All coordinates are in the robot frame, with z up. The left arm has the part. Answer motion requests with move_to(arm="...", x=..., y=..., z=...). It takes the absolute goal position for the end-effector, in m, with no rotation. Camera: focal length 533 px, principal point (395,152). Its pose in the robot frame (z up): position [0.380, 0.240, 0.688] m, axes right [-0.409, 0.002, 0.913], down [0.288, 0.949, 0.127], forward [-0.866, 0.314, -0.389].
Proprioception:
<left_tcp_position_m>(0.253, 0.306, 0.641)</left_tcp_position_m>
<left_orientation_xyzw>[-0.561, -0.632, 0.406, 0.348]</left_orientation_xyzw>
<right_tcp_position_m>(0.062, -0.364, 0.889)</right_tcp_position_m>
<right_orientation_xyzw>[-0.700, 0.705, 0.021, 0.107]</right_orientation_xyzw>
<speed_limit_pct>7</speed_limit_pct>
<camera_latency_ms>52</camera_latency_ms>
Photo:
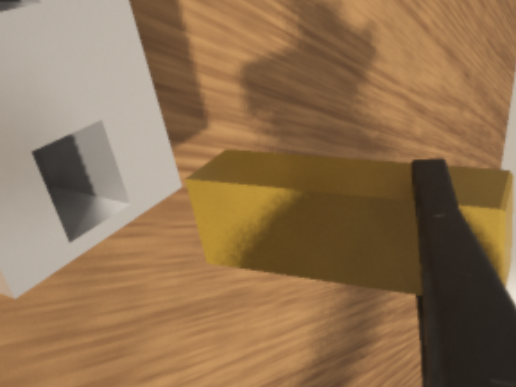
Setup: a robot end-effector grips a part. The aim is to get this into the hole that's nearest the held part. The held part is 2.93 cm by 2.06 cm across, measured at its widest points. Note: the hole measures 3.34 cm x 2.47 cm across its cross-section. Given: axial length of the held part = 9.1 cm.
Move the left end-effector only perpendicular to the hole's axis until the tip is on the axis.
move_to(arm="left", x=0.262, y=0.302, z=0.641)
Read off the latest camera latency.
52 ms
